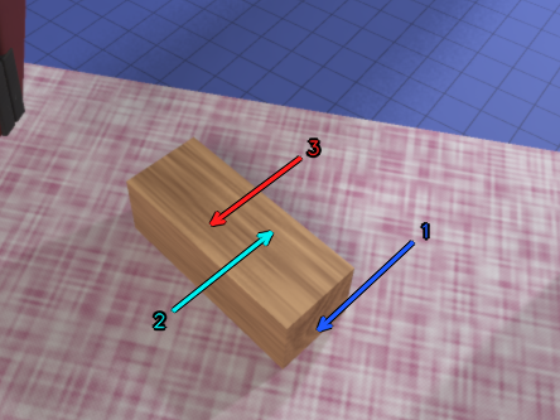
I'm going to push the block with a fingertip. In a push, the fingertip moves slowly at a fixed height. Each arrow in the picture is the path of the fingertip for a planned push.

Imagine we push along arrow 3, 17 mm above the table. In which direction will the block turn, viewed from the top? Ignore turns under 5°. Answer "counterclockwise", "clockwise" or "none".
counterclockwise
